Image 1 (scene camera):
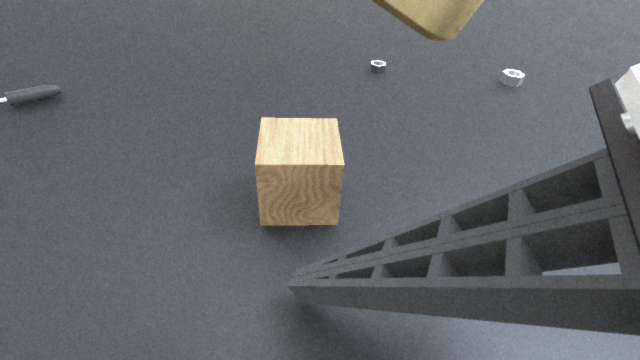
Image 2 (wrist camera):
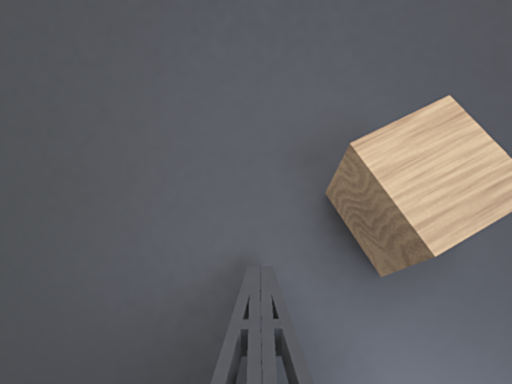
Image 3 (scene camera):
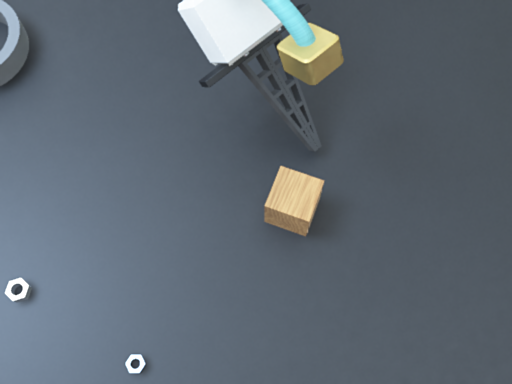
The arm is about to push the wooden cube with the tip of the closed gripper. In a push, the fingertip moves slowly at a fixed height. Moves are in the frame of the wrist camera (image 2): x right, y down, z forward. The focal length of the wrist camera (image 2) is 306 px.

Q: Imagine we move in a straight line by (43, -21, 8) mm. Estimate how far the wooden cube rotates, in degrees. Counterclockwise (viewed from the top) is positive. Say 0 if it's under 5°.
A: 0

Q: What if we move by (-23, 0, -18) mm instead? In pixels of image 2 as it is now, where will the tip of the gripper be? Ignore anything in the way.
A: (178, 296)

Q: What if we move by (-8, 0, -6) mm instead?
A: (235, 283)
